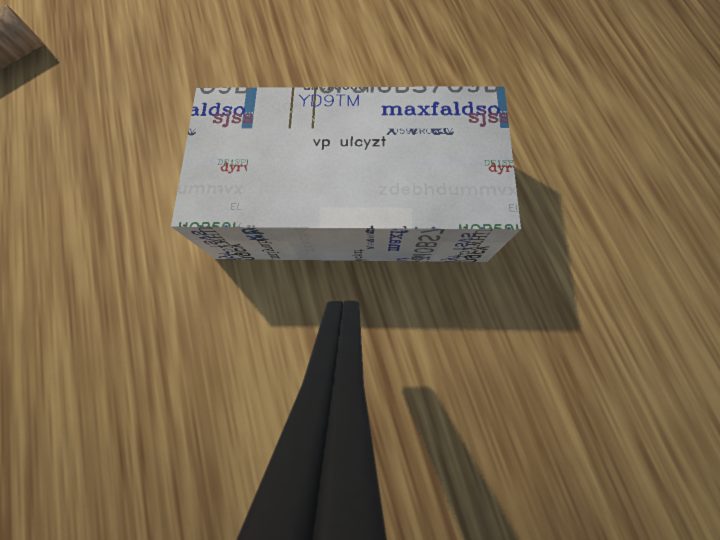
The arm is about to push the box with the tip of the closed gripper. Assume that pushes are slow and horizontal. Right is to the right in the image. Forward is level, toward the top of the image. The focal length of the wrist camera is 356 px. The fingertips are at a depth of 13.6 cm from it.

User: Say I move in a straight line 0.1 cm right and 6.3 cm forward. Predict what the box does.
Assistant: It slides along with almost no turn.

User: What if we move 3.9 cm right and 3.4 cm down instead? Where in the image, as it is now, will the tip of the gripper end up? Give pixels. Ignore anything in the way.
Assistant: (431, 317)

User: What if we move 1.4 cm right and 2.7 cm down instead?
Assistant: (378, 315)

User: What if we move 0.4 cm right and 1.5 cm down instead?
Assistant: (354, 311)

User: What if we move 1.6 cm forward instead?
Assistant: (343, 264)

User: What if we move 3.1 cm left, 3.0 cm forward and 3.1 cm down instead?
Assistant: (286, 257)

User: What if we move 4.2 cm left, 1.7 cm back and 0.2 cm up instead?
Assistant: (226, 349)
